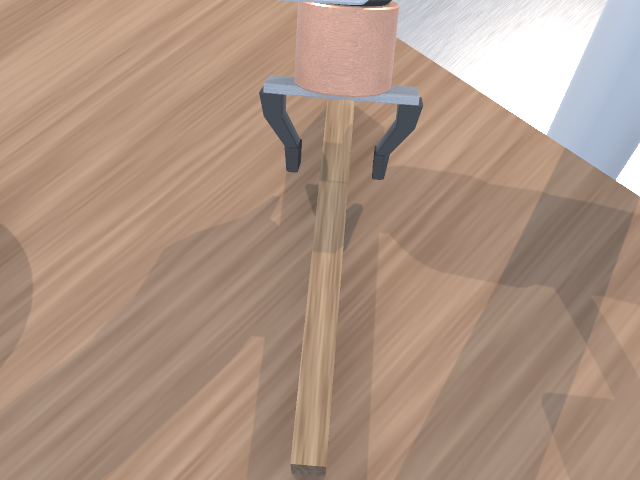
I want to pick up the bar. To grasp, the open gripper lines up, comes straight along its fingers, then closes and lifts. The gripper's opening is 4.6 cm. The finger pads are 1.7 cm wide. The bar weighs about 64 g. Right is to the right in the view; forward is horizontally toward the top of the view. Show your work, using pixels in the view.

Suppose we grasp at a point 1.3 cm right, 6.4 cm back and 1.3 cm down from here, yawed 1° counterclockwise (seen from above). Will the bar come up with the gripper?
Open fingertips: (319, 267) and (396, 273)
Their height above the table: 0.4 cm
Way in: a finger hits the bar at (315, 213).
Answer: No.
